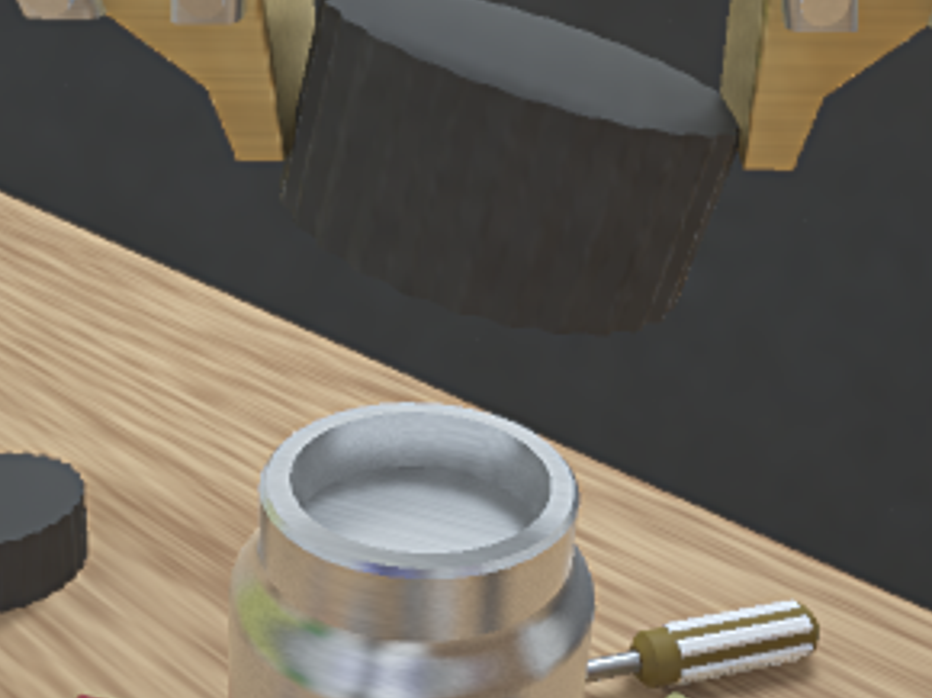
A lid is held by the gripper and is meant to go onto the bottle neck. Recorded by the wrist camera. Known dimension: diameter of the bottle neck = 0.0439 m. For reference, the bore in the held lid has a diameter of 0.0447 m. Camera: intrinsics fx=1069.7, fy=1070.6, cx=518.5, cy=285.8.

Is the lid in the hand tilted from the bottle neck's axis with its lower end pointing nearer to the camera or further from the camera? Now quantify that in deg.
2° further
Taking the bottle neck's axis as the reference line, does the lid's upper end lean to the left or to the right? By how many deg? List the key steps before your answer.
Lower end at (483, 231)
20 mm back along its center line: (532, 73)
If it were straight, that would be at (497, 65)
The difference has a component of 35.3 px to the right
At about 8.78 px/mm, that's 35.3 / 8.78 = 4.0 mm
Its upper end leans asin(4.0 / 20) = 12° that way, so its lower end points to the left
=> 12° right
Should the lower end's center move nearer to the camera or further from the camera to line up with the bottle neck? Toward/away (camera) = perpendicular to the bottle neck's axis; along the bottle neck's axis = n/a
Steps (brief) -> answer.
Lower end at (483, 231), bottle neck at (422, 474)
Gap along the axis ≈ 37.7 mm
Pushed straight on, it lands at (461, 498)
Its miss has a component of 21.2 px nearer to the camera
Scale that way ≈ 4.0 px/mm
Offset = 21.2 / 4.0 = 5.3 mm
=> Further
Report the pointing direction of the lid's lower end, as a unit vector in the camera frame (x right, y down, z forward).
[-0.29, 0.88, 0.38]
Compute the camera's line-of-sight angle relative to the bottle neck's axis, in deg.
58
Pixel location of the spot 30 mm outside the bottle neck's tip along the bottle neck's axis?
(436, 272)
